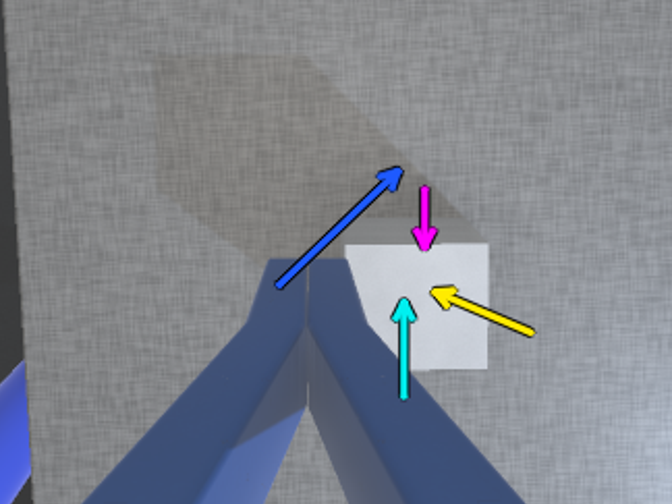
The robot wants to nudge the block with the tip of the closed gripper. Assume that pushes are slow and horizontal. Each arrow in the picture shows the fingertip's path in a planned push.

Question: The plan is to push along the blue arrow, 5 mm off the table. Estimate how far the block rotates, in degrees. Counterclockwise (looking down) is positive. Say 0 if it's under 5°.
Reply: -40
